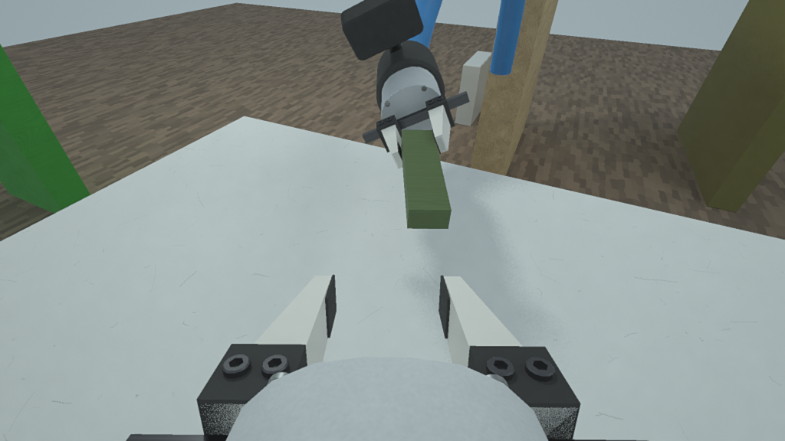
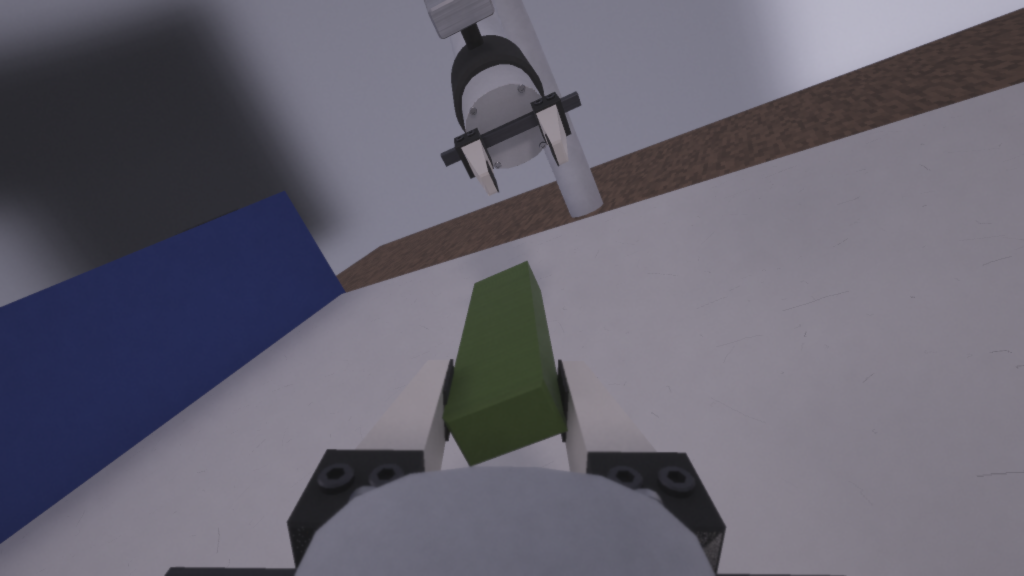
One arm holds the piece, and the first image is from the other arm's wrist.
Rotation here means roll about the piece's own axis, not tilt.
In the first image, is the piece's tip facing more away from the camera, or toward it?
Toward

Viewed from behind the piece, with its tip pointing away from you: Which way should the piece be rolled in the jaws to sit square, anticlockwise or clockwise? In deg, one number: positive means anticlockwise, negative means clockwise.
-24

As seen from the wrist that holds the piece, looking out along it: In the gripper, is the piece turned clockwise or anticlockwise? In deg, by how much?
24° anticlockwise
